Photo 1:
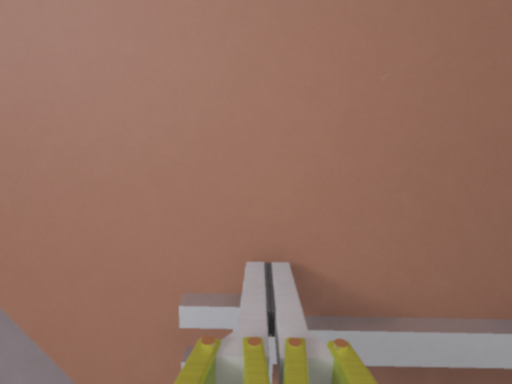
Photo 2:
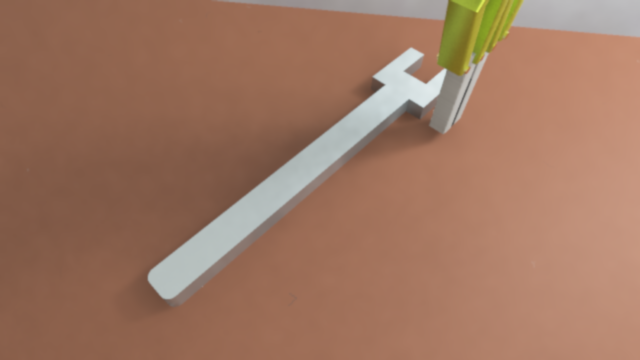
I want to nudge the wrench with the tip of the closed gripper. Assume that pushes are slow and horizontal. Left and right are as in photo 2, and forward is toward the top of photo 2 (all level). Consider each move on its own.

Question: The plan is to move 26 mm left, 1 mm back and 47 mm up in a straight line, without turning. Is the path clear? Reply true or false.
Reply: true

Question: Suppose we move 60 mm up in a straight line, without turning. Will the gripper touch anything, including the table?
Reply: No

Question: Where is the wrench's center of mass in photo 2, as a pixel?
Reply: (335, 147)
